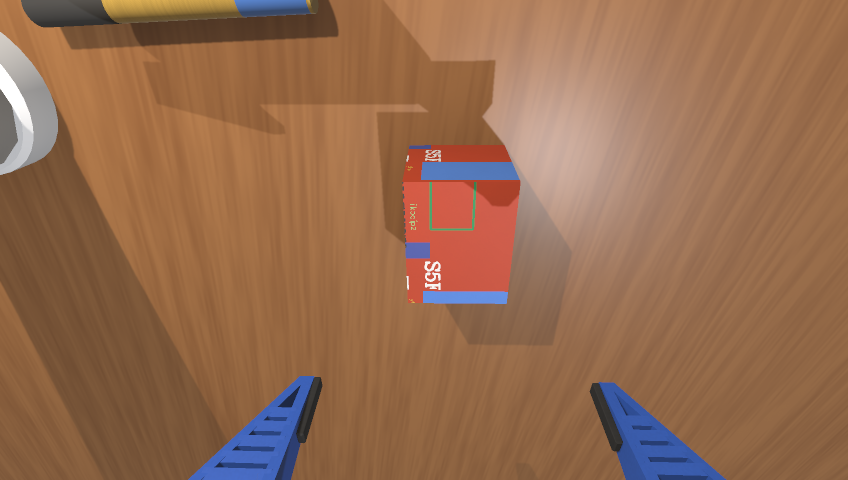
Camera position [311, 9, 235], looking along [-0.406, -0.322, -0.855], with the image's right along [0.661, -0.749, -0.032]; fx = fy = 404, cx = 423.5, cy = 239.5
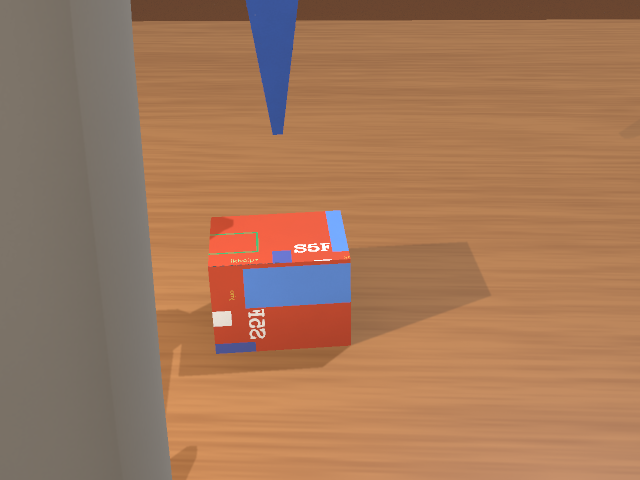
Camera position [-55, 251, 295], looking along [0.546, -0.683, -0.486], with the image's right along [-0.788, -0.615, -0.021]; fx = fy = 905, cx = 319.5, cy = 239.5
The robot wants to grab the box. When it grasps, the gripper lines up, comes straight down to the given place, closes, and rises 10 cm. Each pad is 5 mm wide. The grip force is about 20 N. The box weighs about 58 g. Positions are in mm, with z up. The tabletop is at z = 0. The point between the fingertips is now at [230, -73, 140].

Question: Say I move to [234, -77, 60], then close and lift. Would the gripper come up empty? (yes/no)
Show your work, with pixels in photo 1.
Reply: Open fingertips: [370, 255] and [551, 257]
Their height above the table: 60 mm
Way in: clear.
Between the pads: nothing. They close 5 mm short of it.
Answer: yes

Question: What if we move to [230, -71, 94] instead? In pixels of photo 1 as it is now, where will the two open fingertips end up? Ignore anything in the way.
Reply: [343, 294] and [554, 297]

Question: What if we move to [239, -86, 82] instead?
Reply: [385, 284] and [583, 286]
